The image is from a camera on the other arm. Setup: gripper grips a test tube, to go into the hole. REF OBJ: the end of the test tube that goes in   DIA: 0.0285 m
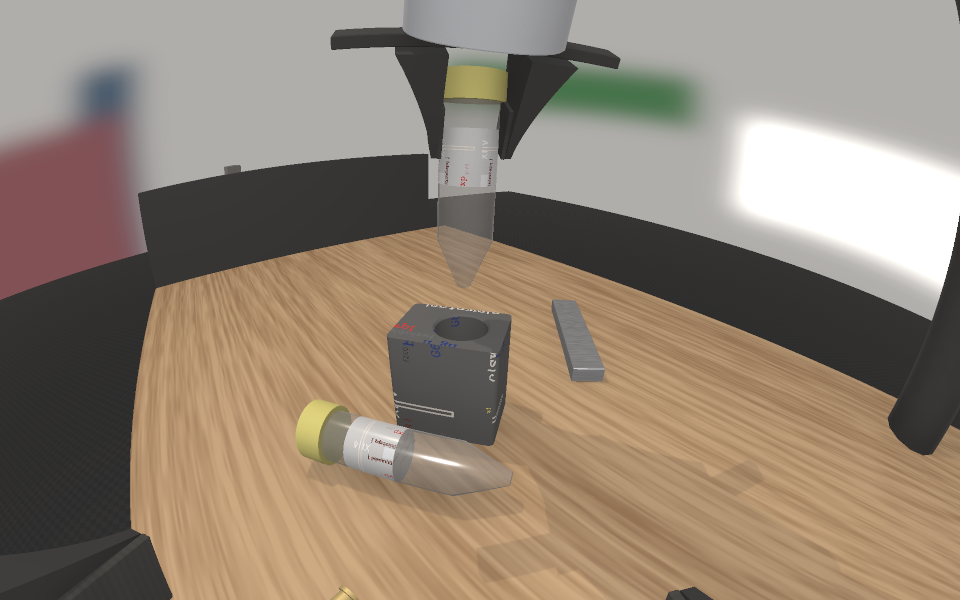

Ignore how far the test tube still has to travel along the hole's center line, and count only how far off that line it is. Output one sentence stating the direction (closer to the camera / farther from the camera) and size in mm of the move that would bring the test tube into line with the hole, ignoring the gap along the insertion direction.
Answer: Move it 5.4 mm closer to the camera.
